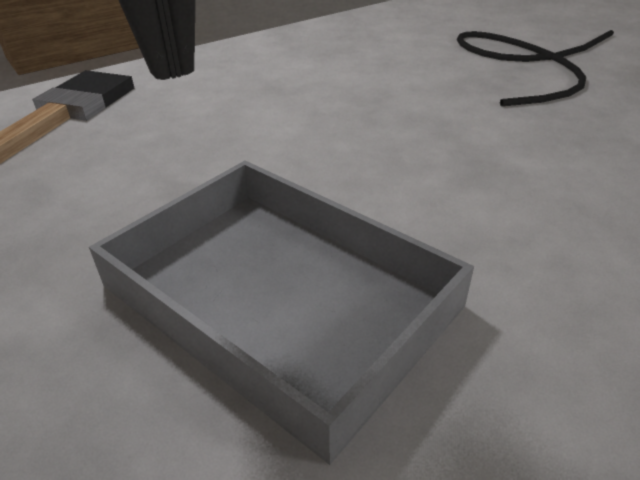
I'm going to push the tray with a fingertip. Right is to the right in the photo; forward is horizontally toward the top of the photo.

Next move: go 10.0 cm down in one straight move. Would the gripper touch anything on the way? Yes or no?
No
